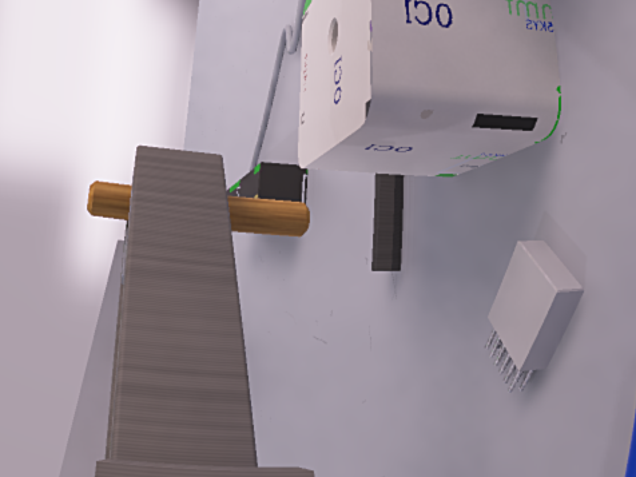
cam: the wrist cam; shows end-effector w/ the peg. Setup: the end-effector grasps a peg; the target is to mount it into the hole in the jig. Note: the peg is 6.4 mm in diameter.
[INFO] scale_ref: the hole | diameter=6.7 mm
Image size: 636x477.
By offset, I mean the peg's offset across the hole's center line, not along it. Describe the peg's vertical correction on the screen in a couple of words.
Move it up

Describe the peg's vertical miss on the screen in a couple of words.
Too far down

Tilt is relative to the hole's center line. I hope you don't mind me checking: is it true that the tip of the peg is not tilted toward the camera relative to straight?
Yes

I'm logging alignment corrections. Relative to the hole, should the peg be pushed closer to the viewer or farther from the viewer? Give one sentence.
It should be pushed farther from the viewer.

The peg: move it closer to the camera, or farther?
Farther
